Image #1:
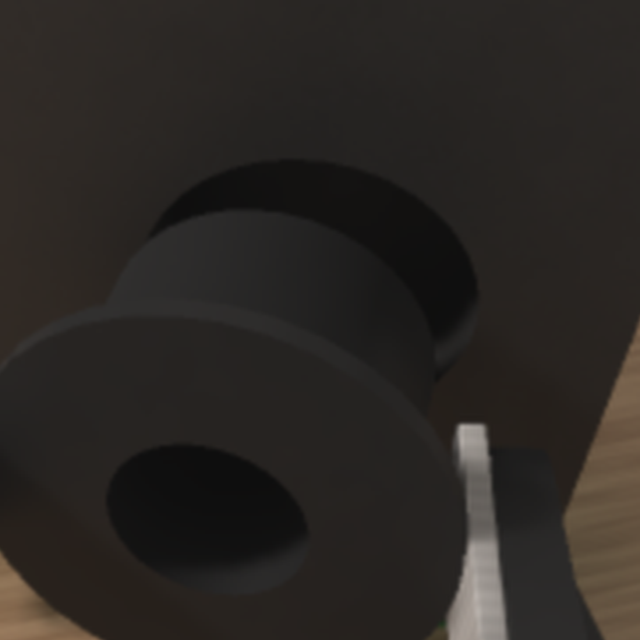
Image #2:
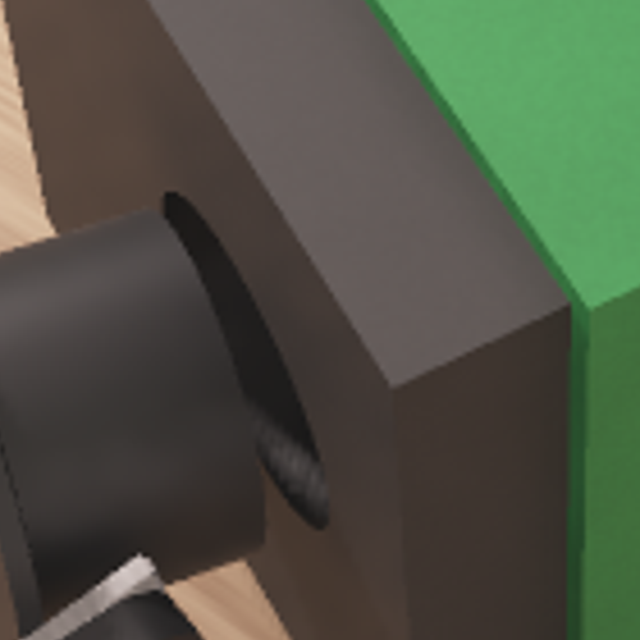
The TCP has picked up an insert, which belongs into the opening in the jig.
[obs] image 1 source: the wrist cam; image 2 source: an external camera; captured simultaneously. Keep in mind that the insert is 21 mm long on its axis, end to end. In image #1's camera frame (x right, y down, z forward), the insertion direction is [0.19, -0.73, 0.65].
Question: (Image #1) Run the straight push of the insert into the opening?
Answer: No. Tilt the insert's rear end 5.3 deg right and 4.6 deg away from the camera, pivoting on its leading end. Shift the insert 2.3 mm right and 4.2 mm toward the camera. Then push it straight in.
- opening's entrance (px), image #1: (305, 299)
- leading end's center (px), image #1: (268, 352)
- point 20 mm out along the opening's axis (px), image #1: (272, 471)
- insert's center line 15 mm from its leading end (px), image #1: (226, 467)
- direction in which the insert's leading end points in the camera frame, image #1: [0.27, -0.66, 0.70]
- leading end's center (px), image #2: (199, 381)
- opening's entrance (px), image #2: (244, 361)
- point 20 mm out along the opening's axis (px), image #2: (12, 469)
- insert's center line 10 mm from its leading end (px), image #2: (81, 419)
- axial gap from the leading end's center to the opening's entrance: 3.1 mm
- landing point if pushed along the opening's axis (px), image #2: (233, 365)
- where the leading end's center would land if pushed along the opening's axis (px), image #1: (273, 328)
